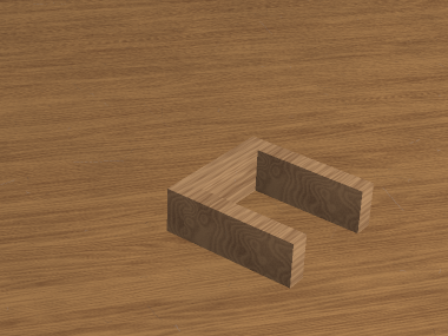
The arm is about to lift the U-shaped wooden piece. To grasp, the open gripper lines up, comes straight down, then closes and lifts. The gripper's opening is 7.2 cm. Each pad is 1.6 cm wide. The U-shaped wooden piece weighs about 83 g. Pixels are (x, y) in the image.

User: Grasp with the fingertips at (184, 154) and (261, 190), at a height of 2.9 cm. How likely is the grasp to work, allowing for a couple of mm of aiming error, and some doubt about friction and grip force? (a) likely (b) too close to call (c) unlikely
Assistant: a
